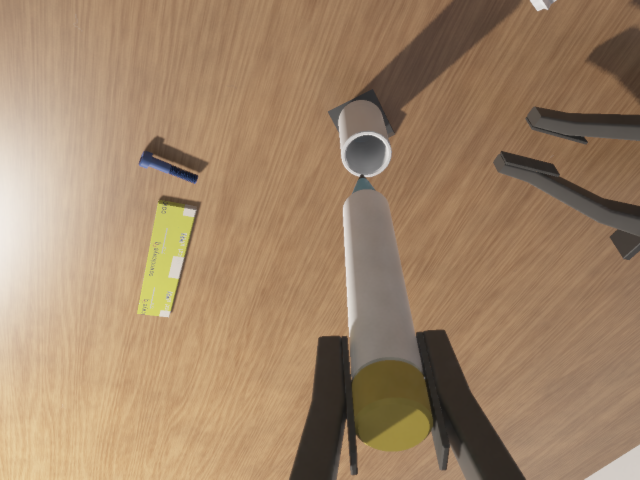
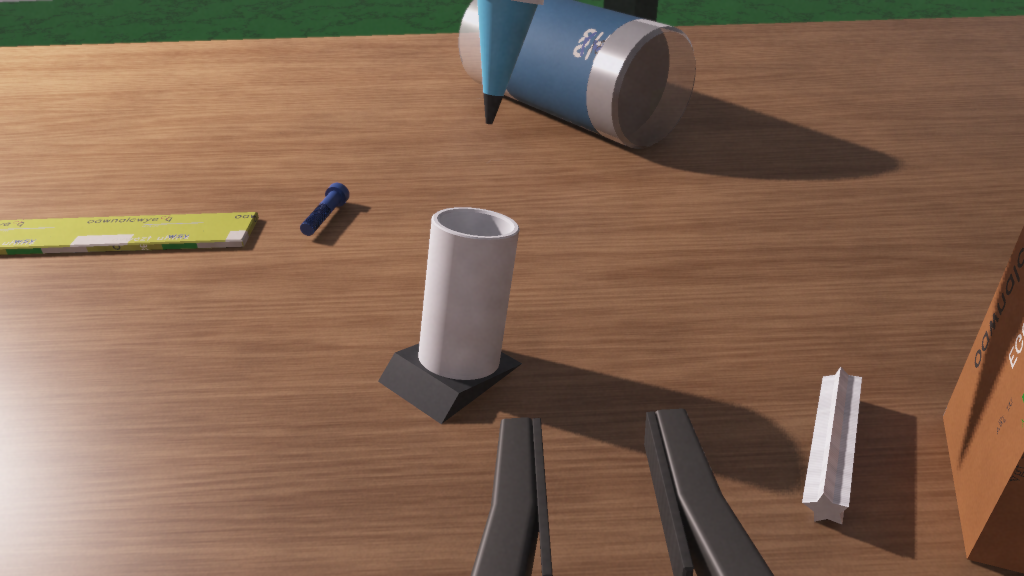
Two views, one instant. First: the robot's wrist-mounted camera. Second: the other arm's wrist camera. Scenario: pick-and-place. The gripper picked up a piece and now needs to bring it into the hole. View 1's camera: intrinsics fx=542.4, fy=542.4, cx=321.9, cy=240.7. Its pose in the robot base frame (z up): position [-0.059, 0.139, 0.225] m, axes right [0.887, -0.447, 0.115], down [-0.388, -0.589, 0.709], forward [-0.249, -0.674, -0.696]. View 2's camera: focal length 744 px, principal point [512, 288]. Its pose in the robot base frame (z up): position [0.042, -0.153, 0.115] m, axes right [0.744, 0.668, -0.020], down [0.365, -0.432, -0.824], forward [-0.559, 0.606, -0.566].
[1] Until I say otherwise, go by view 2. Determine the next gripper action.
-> Move the piece 5 mm towards the camera. Then push it straight in.
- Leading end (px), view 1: [361, 176]
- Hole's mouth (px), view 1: [366, 154]
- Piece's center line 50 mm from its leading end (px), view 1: [369, 233]
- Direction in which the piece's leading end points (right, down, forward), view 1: [0.01, -0.53, 0.85]
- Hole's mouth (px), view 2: [475, 221]
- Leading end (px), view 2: [489, 123]
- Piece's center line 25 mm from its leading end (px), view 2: [503, 27]
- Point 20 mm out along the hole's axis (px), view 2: [484, 152]
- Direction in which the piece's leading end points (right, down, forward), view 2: [-0.16, 0.91, 0.38]
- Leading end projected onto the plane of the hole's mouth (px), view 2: [477, 216]
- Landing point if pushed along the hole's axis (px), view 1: [358, 151]
